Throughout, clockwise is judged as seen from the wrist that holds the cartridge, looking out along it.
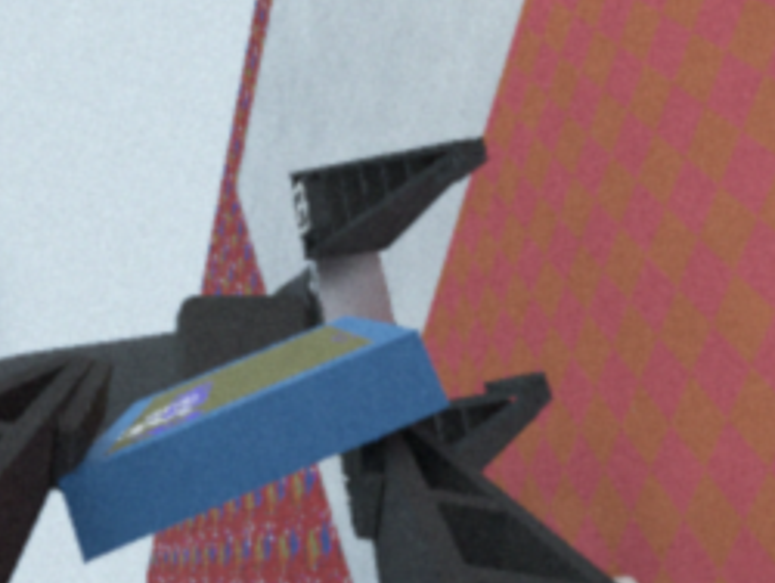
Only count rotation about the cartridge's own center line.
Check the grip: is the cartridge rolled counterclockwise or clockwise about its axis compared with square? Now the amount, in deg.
Counterclockwise, 30°
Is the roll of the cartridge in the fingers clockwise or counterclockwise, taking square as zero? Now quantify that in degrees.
Counterclockwise, 30°
